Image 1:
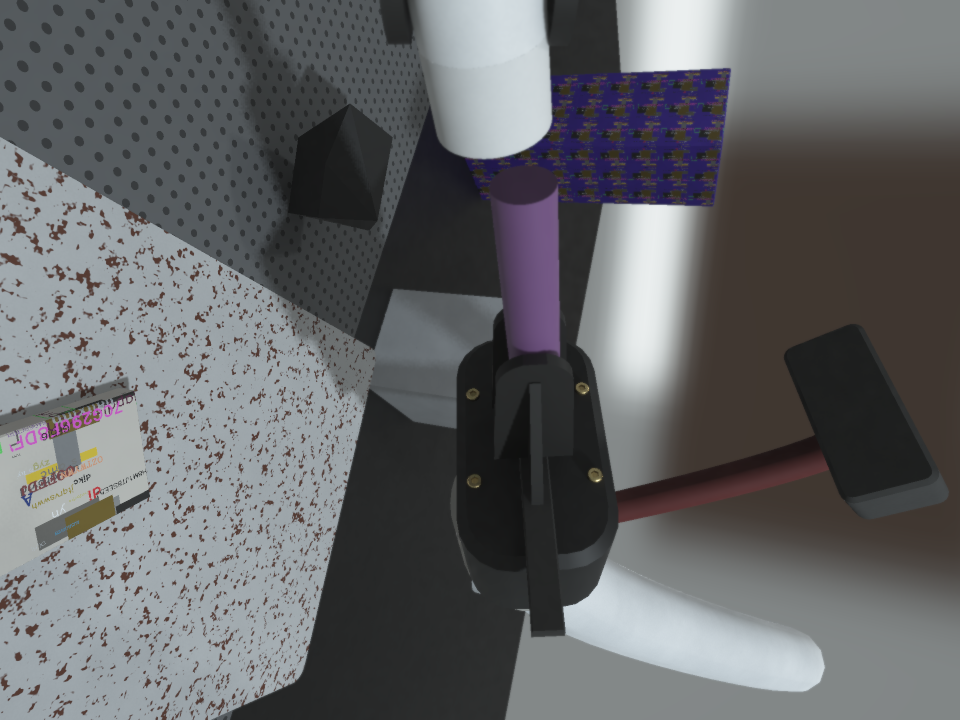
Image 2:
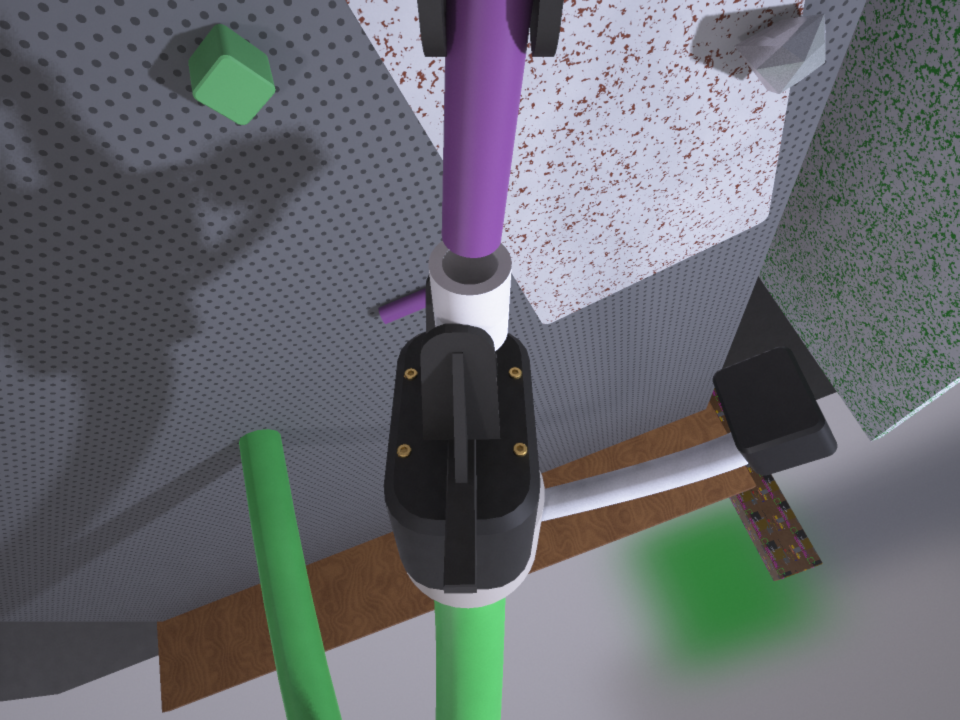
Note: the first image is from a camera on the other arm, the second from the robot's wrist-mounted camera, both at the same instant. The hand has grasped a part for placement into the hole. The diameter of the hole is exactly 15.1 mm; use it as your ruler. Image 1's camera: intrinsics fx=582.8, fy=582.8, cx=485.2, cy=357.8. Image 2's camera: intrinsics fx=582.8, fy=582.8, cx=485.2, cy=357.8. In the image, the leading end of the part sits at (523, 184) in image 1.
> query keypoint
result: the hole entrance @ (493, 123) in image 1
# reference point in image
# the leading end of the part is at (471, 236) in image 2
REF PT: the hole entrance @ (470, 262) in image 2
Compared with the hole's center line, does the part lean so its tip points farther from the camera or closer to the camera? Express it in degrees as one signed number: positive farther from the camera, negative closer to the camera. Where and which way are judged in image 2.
-1
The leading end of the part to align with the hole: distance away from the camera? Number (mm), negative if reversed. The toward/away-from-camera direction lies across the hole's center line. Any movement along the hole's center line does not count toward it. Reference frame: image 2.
5
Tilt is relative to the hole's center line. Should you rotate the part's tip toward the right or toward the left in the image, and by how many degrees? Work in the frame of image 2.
Toward the right, 4°
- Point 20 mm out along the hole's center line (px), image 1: (504, 205)
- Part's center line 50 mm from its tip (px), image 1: (533, 341)
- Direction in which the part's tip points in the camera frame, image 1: [-0.10, -0.64, -0.76]
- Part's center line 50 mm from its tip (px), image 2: (488, 21)
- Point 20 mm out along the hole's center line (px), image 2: (468, 205)
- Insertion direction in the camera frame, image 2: [-0.01, 0.54, 0.84]
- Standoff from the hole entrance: 15 mm
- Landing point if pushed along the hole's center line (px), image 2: (472, 275)
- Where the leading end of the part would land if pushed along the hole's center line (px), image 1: (517, 121)
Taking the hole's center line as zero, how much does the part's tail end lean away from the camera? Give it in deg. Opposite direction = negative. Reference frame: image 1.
-4
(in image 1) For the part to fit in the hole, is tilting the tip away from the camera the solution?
No
